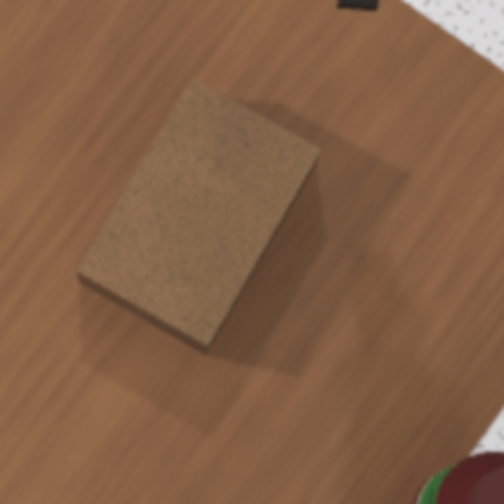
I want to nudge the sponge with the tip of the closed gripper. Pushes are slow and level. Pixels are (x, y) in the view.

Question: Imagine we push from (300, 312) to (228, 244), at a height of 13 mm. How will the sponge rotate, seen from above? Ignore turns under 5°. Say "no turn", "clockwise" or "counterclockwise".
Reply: no turn
